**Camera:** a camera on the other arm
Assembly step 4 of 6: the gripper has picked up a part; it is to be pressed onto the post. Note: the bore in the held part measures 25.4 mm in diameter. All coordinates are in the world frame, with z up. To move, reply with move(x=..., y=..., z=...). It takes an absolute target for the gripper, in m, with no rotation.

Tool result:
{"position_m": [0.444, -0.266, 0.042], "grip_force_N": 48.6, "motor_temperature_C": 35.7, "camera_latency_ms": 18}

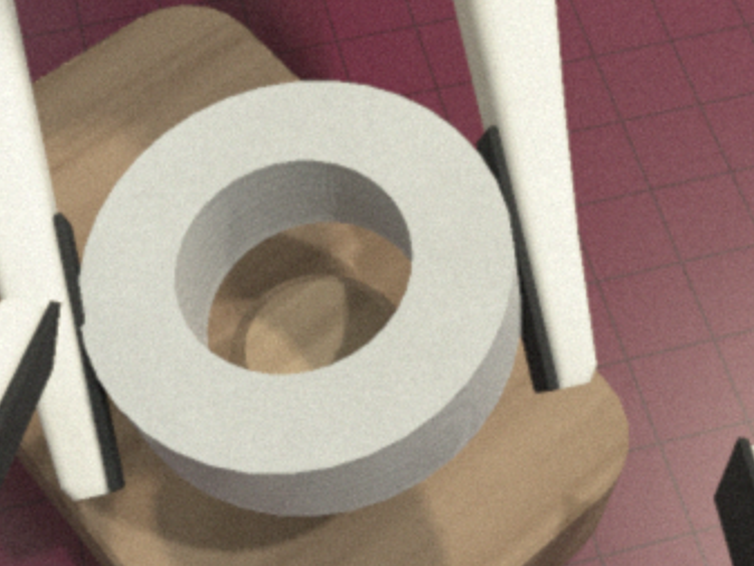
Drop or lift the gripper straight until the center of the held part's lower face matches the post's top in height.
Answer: move(x=0.444, y=-0.266, z=0.035)
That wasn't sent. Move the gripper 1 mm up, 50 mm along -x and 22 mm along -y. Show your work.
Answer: Now at [0.444, -0.266, 0.042]
Move by [-0.050, -0.022, 0.001]
x: 0.444 - 0.050 = 0.394
y: -0.266 - 0.022 = -0.288
z: 0.042 + 0.001 = 0.043
So: move(x=0.394, y=-0.288, z=0.043)
